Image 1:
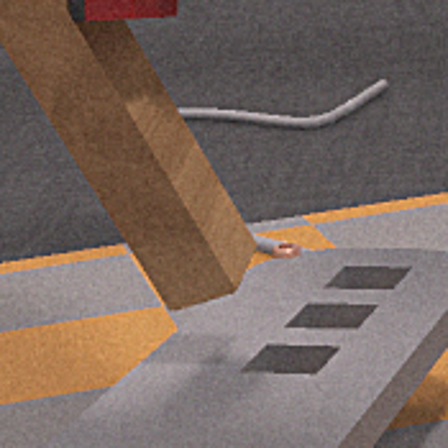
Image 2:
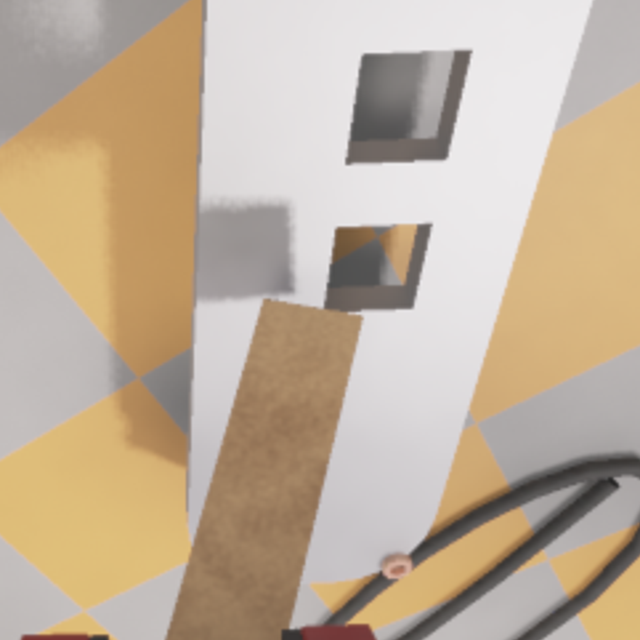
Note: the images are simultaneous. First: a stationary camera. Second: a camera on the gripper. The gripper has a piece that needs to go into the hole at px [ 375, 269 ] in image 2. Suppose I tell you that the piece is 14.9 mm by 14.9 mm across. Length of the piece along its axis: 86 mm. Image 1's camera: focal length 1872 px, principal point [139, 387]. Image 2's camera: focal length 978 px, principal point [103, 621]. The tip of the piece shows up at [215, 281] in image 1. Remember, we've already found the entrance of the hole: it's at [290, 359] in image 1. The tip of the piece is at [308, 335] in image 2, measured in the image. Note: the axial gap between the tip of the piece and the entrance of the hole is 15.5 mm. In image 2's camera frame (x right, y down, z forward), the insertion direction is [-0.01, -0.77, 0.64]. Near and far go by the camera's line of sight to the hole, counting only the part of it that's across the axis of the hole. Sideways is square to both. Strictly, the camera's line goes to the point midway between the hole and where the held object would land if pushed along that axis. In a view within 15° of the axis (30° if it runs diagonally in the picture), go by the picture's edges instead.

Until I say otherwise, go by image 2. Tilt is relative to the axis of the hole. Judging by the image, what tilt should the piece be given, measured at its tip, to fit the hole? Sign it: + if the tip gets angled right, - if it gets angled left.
-23°
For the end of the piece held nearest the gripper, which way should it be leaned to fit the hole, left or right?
right
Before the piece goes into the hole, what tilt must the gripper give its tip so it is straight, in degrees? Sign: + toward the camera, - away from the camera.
-10°
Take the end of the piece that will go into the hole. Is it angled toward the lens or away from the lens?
Toward the lens
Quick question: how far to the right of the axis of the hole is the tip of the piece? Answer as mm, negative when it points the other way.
-12.5
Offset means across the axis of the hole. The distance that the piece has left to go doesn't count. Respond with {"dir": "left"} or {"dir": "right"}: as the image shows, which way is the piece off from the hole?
{"dir": "left"}
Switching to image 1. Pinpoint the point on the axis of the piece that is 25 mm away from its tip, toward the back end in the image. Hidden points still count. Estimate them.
[150, 173]
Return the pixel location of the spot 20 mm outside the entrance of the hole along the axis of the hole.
[281, 257]
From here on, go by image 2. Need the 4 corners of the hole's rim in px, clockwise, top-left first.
[335, 227], [433, 222], [413, 309], [322, 312]
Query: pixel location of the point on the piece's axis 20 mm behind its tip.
[280, 443]
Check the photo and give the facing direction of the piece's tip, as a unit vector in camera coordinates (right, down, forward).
[0.28, -0.89, 0.35]
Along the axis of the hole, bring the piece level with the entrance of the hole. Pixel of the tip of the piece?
[295, 280]
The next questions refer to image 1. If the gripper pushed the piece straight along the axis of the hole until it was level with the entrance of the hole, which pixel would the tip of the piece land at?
[224, 359]
